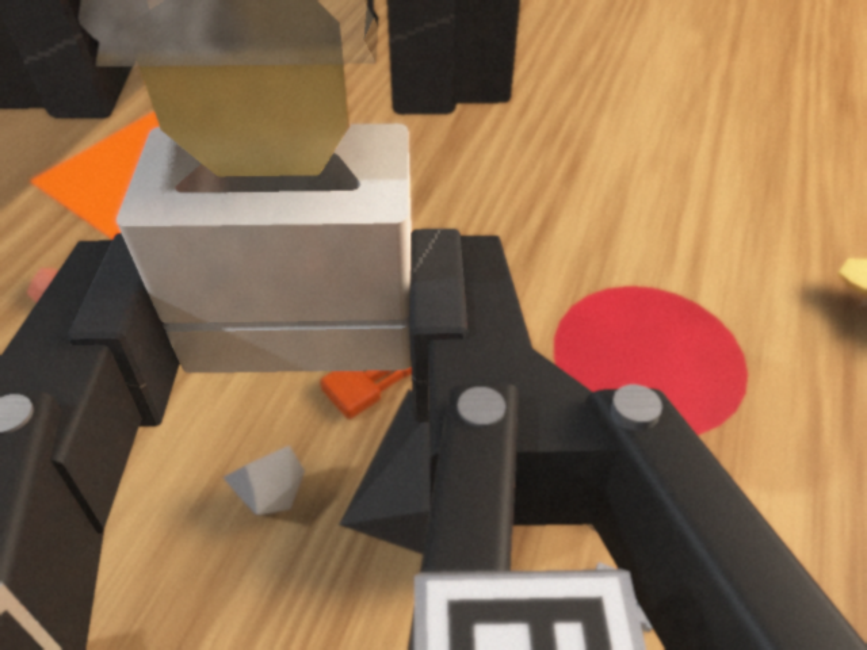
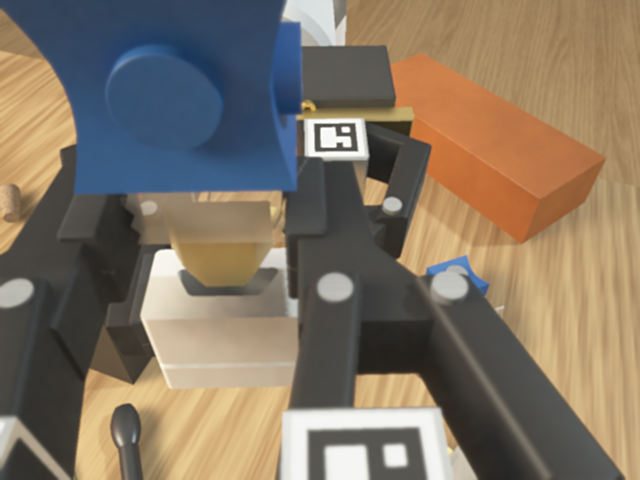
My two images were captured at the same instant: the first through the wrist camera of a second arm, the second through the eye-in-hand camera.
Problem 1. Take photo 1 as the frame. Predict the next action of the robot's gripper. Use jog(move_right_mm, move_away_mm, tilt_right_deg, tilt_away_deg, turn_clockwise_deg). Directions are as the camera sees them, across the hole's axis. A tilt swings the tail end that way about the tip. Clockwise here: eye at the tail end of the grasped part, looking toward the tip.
jog(0.0, 0.0, 0, 0, 0)

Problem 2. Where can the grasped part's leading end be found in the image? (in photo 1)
(269, 165)

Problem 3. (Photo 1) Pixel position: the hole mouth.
(271, 171)

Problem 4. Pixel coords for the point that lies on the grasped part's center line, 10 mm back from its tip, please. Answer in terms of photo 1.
(253, 87)

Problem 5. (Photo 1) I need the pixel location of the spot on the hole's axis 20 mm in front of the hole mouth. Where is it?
(234, 1)

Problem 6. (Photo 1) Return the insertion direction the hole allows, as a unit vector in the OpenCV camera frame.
[0.00, 0.65, 0.76]

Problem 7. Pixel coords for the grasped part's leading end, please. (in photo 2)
(226, 279)

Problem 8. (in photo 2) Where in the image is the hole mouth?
(226, 281)

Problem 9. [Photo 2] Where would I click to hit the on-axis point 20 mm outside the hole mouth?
(213, 209)

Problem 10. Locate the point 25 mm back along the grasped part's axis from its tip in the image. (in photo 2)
(208, 184)

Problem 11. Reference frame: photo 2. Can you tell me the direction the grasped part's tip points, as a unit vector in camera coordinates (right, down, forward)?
[0.00, 0.70, 0.71]

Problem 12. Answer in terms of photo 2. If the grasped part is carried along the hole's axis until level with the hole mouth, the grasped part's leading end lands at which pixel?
(226, 281)

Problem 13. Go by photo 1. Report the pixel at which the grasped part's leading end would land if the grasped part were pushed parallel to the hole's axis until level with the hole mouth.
(271, 171)

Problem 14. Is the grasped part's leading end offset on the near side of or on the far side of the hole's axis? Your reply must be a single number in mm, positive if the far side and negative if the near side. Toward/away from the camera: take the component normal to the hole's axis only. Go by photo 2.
0.0
